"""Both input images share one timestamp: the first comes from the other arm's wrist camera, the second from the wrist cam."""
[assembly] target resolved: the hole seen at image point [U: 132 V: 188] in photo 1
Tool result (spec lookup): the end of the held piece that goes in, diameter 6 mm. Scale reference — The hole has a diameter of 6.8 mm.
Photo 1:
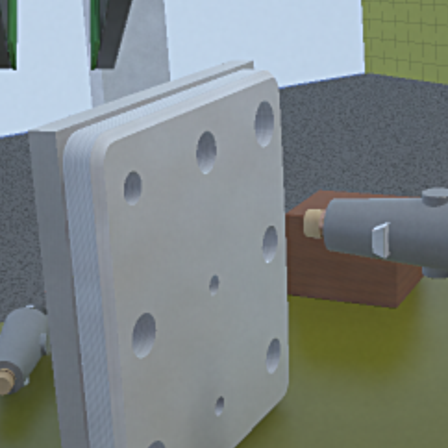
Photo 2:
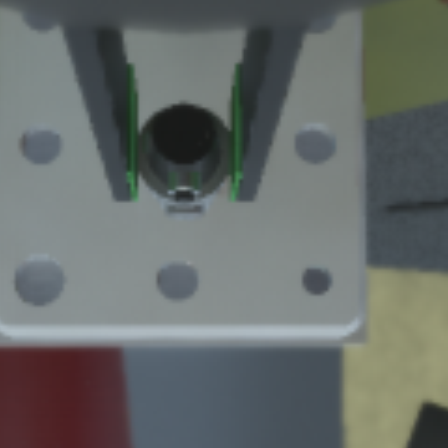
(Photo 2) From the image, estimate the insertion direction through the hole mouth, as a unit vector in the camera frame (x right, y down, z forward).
[0.01, 0.09, 1.00]
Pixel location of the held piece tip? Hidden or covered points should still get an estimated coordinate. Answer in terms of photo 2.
(185, 198)
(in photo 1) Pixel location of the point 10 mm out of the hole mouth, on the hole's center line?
(176, 191)
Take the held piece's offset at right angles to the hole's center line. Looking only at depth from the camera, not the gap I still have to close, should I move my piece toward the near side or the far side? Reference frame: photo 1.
Toward the near side.
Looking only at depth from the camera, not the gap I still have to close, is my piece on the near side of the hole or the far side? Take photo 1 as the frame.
It's on the far side.
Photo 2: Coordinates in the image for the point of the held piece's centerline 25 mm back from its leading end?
(184, 173)
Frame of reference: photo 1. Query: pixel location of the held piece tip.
(308, 222)
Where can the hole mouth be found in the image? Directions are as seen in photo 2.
(317, 279)
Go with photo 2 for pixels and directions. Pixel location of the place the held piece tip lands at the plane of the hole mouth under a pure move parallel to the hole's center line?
(186, 220)
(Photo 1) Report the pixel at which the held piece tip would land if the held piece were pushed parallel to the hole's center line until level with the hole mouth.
(206, 213)
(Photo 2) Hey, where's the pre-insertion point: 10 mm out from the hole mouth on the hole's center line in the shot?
(322, 274)
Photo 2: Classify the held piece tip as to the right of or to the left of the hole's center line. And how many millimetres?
29.5 mm left
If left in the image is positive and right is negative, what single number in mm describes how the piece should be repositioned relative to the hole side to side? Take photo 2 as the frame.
-29.5 mm
